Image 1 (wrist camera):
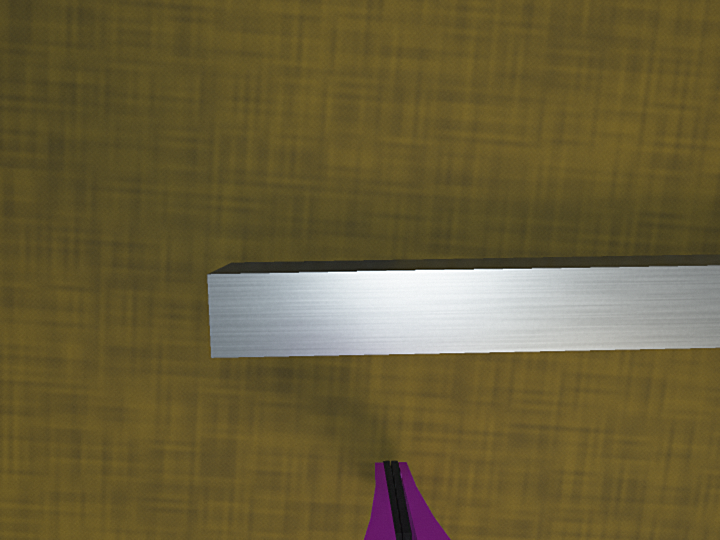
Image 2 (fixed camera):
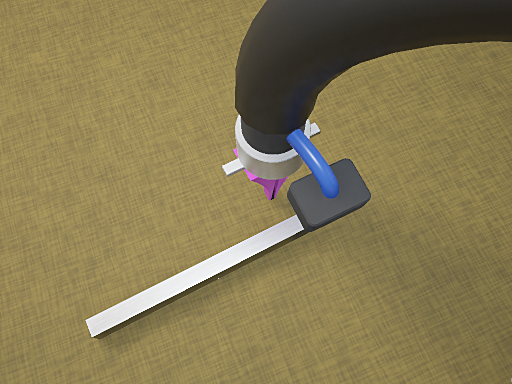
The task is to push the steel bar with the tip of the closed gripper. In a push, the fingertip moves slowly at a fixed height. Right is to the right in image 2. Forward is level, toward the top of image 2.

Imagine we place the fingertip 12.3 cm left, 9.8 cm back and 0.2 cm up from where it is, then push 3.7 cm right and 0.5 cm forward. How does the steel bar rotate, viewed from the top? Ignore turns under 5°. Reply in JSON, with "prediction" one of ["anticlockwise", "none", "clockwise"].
{"prediction": "none"}
